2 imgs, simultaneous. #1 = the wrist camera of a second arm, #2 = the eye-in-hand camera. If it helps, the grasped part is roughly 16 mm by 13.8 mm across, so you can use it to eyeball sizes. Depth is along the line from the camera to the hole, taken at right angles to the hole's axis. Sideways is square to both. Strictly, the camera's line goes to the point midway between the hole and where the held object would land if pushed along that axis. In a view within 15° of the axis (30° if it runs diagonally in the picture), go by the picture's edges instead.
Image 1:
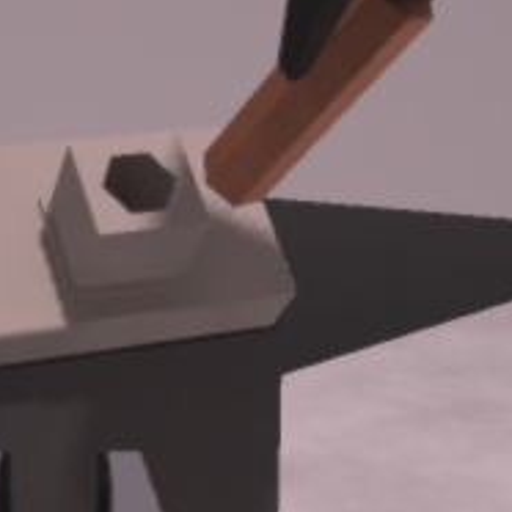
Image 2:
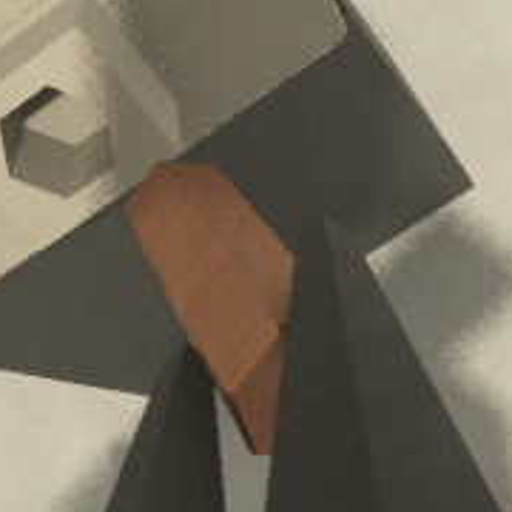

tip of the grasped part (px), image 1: (230, 179)
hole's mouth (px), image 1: (139, 182)
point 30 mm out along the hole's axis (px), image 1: (179, 90)
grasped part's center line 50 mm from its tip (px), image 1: (383, 6)
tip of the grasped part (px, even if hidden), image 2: (178, 208)
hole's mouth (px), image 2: (57, 143)
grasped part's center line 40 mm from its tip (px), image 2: (260, 330)
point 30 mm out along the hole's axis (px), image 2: (41, 235)
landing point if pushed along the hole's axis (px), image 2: (175, 162)
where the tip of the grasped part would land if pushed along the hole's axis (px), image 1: (205, 224)
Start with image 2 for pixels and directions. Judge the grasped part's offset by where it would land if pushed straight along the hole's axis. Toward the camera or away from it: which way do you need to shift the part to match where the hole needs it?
Toward
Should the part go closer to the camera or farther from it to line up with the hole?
Closer
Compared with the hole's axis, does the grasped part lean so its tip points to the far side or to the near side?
far side
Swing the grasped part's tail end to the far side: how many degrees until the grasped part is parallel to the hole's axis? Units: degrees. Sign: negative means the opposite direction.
7
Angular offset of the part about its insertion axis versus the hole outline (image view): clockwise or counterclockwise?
counterclockwise
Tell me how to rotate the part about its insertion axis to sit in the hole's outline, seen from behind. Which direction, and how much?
Clockwise, 14 degrees
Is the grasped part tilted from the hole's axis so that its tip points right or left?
left
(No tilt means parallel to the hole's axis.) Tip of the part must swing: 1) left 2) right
2
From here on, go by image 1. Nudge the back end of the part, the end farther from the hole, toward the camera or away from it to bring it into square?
Toward the camera
